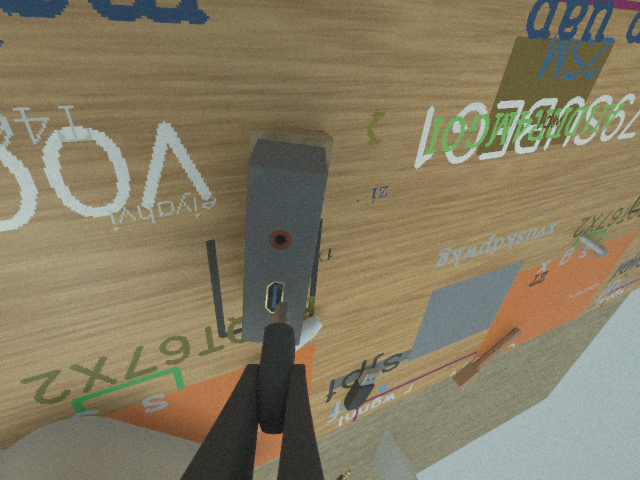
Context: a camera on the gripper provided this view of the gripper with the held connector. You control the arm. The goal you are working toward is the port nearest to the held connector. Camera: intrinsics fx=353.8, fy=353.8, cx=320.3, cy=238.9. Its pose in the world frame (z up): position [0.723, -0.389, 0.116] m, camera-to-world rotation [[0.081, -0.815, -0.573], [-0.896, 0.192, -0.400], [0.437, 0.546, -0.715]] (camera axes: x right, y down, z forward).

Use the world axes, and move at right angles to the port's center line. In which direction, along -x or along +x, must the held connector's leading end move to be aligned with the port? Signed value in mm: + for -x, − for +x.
0.2
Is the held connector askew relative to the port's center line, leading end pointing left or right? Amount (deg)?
0°
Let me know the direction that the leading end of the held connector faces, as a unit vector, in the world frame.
[0.17, -0.43, -0.89]
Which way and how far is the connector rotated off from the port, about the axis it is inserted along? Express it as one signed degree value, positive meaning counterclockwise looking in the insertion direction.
+8°
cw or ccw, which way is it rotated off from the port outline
ccw
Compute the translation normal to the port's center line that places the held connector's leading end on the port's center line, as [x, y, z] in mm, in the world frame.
[-0.2, 3.2, -1.5]
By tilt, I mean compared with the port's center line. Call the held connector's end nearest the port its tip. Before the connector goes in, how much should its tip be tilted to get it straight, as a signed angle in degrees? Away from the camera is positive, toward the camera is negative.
+12°
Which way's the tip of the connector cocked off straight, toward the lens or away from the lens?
Toward
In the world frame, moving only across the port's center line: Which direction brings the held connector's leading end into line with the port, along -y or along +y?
+y
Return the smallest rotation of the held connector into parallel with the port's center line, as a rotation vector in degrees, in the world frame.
[1, 10, -5]
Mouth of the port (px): x=274, y=297
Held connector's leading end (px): x=282, y=313
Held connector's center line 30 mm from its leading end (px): x=274, y=402
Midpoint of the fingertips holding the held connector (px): x=277, y=371
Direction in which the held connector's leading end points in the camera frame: [0.01, -0.71, 0.71]
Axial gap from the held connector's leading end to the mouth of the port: 7.8 mm
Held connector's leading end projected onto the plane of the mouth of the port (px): x=284, y=297
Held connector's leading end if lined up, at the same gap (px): x=272, y=313
